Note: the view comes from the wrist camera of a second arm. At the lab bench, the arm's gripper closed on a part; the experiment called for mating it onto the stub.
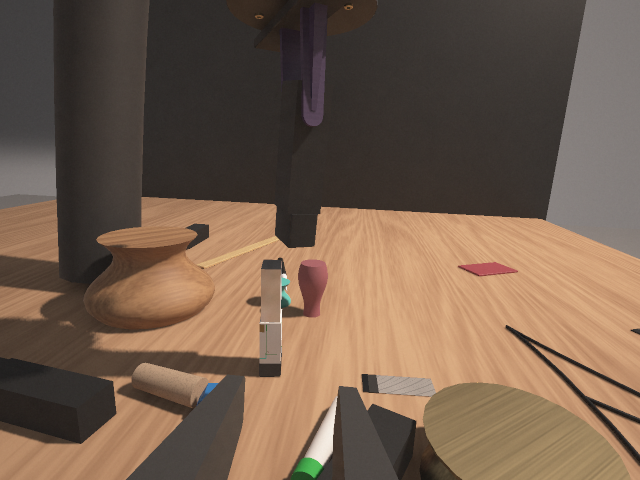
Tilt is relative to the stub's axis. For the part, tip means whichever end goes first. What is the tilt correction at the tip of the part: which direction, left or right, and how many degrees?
Right, 3°

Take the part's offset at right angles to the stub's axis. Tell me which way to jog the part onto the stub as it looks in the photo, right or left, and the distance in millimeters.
Left, 14.1 millimeters

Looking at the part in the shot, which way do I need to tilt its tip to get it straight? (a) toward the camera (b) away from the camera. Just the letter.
a

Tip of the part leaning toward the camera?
No

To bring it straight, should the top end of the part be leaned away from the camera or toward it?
Lean it 4 degrees away from the camera.

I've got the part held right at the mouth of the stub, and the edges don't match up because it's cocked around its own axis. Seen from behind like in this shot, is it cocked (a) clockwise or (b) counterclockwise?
b

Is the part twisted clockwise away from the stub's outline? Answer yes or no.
No

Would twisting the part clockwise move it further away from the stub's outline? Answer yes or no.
No
